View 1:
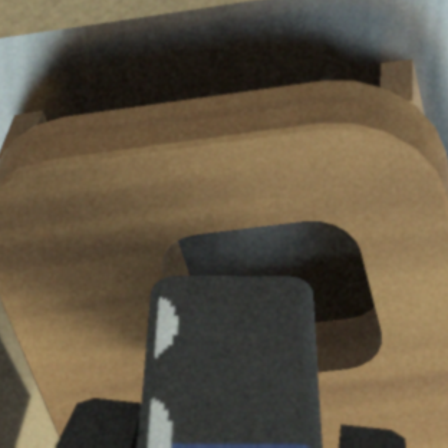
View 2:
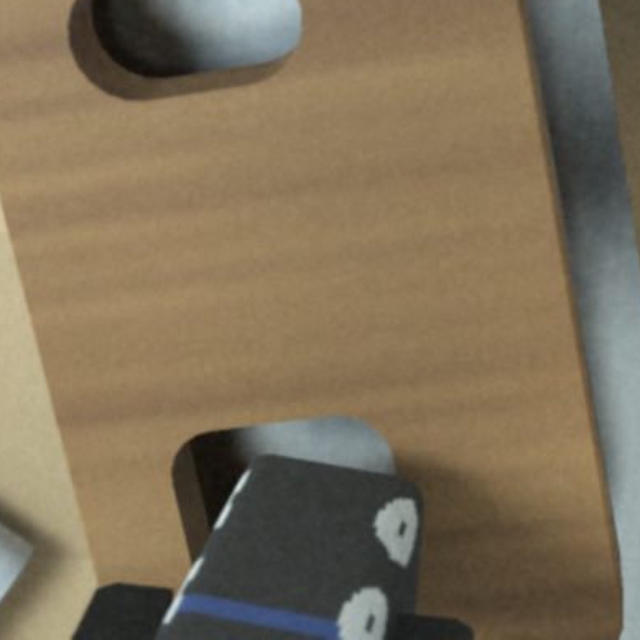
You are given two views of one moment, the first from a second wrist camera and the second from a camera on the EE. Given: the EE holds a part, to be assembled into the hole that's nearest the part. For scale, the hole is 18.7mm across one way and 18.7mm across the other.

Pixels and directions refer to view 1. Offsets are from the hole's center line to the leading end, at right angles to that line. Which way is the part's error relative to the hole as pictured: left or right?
Left
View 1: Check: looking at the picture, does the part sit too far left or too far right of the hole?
Too far left
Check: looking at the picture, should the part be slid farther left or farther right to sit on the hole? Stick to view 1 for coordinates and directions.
Farther right
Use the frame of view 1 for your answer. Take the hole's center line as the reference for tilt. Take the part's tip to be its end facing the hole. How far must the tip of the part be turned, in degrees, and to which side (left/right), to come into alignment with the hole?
6 degrees, right
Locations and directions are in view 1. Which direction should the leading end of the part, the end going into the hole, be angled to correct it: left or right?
right
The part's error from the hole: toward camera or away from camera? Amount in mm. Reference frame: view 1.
Away from camera, 1.2 mm.
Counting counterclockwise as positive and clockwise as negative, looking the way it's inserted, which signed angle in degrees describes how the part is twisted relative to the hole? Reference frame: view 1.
-15°
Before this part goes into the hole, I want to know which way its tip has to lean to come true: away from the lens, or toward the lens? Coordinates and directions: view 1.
Toward the lens
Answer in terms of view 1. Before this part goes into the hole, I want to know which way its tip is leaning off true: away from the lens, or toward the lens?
Away from the lens
